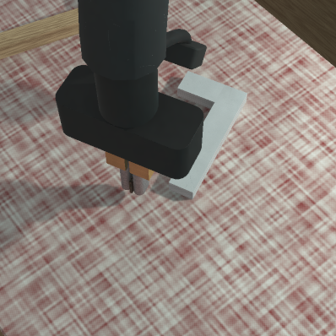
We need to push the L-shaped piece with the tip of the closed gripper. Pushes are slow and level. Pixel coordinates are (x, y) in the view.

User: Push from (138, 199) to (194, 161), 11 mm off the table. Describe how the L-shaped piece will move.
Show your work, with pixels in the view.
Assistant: In the view, it goes mostly right.
The center of mass is at (207, 127).
The push's line passes below the center of mass.
Pushing right, below the center of mass, turns it counterclockwise.
Answer: It slides, and turns counterclockwise by about 15° (seen from above).
